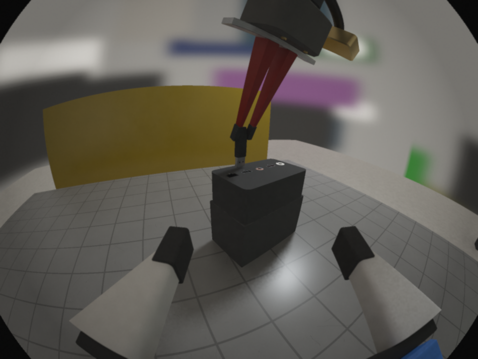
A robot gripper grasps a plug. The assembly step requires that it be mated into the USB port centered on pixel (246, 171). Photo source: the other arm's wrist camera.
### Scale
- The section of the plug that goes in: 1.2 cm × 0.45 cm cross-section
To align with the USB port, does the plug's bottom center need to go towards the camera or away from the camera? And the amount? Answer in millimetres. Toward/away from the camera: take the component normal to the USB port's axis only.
Unclear from this view: probably between 25.0 mm towards and 10.0 mm towards. I'd look again from closer, or from another side.
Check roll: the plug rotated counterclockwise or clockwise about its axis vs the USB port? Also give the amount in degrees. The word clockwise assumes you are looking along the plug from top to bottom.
Hard to tell from this view: probably between 21° clockwise and 26° counterclockwise. I'd look again from closer, or from another side.
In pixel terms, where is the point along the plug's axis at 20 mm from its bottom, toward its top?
(240, 150)
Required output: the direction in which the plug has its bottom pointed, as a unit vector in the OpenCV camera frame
[-0.03, 0.93, 0.37]
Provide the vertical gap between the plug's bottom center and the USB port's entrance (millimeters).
2.2
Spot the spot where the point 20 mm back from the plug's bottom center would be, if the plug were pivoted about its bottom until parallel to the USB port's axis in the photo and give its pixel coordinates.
(240, 150)
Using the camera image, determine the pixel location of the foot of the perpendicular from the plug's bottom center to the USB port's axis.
(247, 170)
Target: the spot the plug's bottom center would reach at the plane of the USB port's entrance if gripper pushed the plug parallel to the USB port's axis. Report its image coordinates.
(239, 167)
